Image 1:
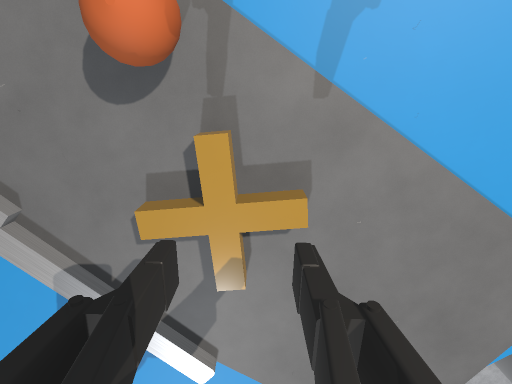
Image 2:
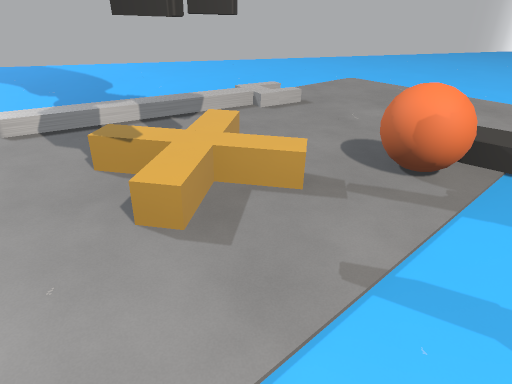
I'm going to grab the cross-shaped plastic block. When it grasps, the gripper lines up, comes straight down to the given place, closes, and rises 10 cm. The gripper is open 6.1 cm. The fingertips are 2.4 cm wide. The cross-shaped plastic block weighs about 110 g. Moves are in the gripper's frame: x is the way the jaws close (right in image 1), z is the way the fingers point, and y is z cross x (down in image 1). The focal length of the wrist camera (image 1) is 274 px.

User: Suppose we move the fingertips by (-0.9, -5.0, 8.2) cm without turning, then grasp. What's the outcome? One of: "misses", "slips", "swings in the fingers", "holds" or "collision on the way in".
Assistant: holds

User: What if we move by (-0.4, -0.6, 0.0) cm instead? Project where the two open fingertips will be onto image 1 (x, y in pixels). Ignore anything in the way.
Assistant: (169, 252) and (286, 254)

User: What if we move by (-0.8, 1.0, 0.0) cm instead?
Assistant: (163, 278) and (276, 280)
